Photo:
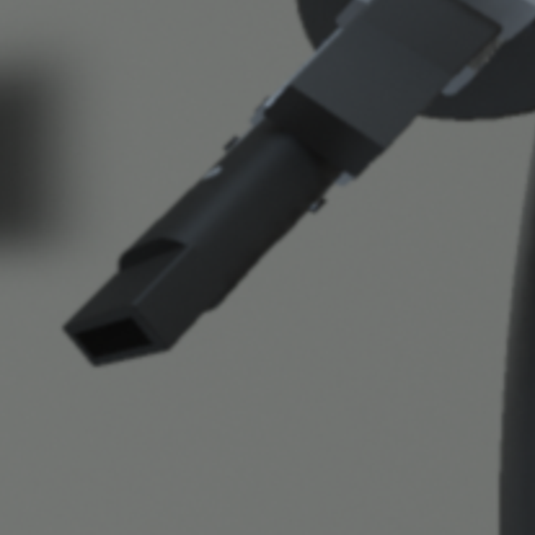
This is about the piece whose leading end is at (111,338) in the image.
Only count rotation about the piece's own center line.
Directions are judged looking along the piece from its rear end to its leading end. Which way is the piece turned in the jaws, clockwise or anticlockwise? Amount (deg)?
18.6 degrees anticlockwise
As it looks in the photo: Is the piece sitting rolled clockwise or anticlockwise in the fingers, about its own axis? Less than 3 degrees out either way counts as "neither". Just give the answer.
clockwise
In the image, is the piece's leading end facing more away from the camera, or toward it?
toward
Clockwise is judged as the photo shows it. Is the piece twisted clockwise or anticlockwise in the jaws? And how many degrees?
18.6 degrees clockwise
